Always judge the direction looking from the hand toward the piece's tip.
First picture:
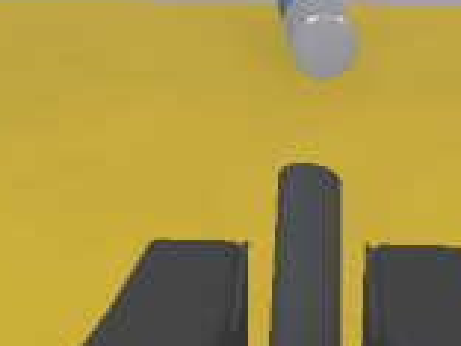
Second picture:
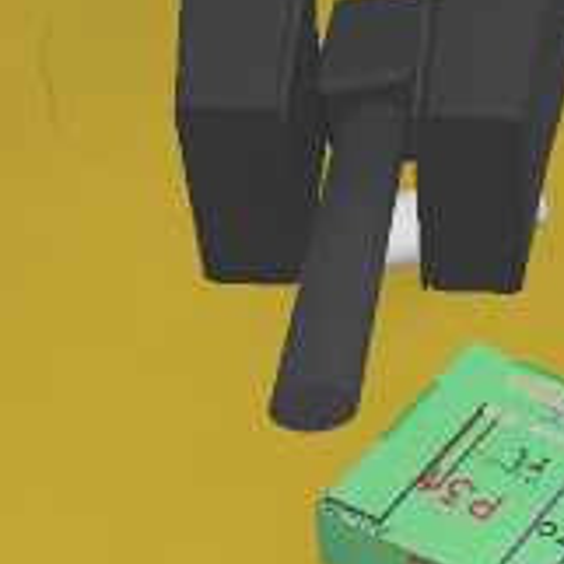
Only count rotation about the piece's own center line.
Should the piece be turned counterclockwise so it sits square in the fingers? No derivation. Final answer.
Yes
